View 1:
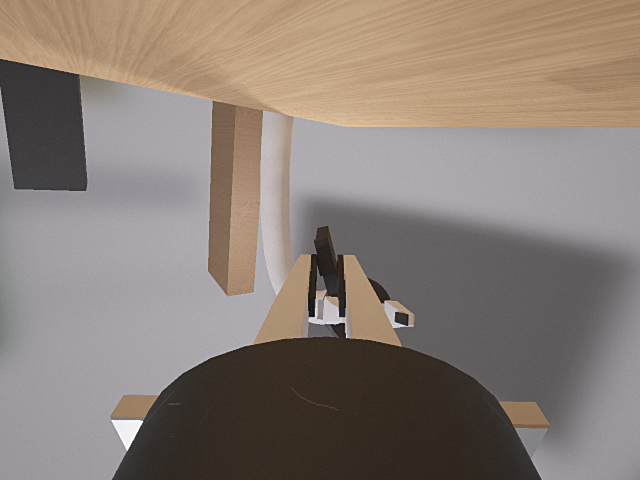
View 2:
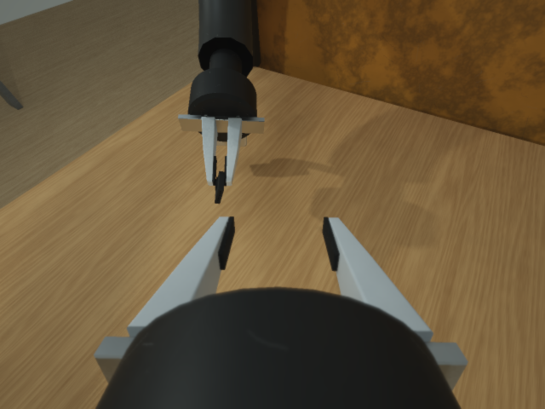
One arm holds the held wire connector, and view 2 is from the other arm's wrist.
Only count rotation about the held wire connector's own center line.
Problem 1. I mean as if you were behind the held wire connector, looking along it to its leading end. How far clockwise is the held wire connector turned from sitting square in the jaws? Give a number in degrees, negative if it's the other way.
-13

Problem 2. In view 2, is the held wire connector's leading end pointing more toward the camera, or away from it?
toward
